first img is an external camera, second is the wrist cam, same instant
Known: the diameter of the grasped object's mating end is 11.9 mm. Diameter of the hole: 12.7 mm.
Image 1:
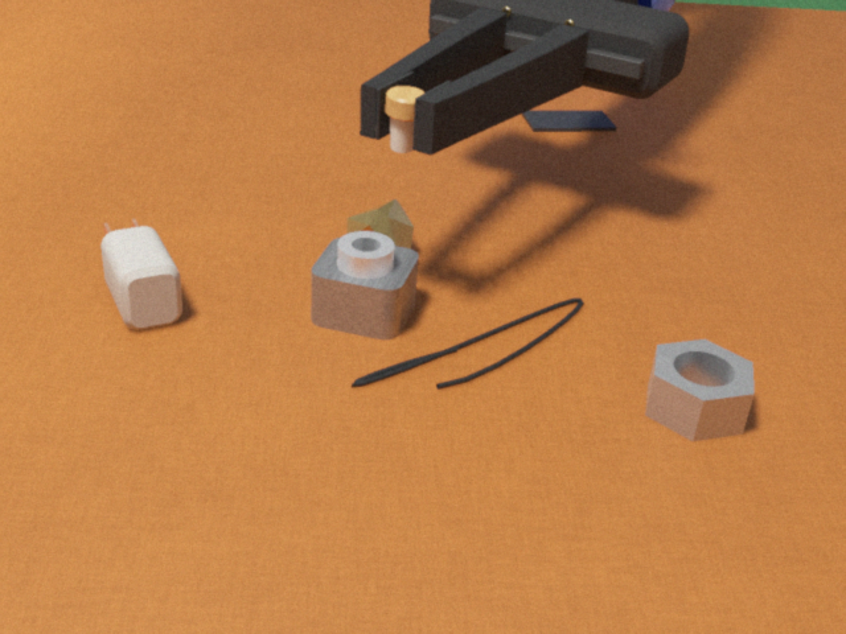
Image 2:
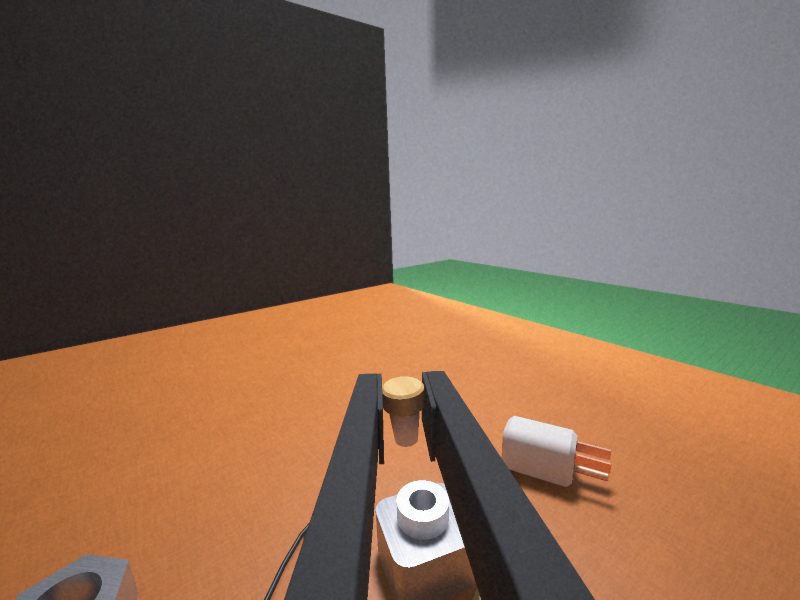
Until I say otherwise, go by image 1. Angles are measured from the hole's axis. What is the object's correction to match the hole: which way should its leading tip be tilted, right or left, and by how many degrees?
Right, 2 degrees

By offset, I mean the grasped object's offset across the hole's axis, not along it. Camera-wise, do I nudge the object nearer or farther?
nearer

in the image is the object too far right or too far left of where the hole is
too far right
